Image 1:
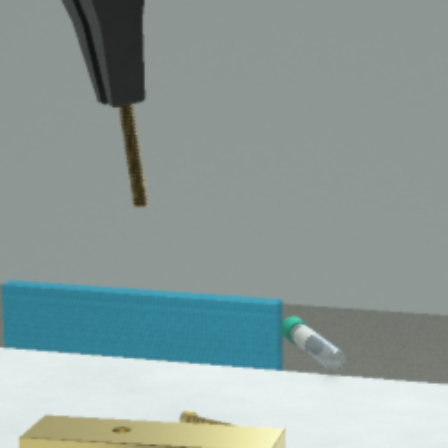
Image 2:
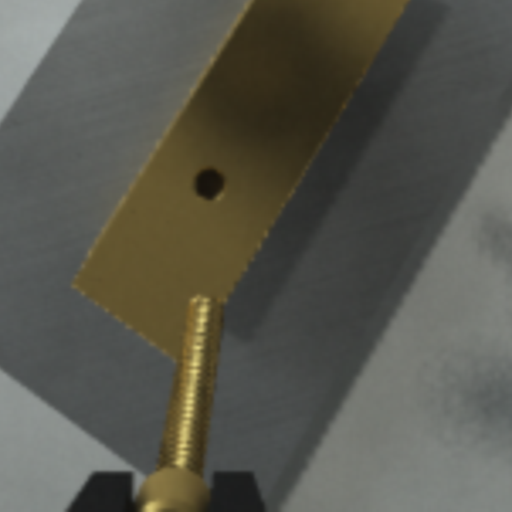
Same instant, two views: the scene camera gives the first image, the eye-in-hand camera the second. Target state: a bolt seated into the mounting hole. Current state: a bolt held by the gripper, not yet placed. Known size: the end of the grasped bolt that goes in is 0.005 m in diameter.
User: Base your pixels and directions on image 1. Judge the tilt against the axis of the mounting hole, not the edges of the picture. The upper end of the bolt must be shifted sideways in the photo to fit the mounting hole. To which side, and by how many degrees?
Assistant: Right, 8°
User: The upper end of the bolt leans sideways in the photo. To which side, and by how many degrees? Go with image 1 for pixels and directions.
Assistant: Left, 8°
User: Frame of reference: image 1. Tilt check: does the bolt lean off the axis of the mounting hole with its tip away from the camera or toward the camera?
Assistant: away
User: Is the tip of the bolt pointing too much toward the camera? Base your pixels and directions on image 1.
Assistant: No
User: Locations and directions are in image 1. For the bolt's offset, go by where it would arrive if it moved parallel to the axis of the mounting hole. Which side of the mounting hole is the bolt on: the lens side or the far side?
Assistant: the lens side
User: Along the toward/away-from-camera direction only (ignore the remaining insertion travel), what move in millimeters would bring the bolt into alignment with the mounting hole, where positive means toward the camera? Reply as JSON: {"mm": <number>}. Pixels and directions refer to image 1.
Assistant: {"mm": -3.8}
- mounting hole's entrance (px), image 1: x=121, y=429
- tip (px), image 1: x=140, y=206
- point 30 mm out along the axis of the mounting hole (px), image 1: x=119, y=340
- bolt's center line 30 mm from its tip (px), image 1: x=126, y=110
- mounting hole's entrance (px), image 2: x=209, y=184
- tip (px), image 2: x=205, y=312
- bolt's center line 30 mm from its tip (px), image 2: x=176, y=490
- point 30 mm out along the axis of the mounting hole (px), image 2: x=193, y=238
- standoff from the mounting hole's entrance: 73.9 mm
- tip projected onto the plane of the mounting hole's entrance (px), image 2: x=239, y=152
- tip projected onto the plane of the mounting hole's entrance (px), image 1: x=144, y=432
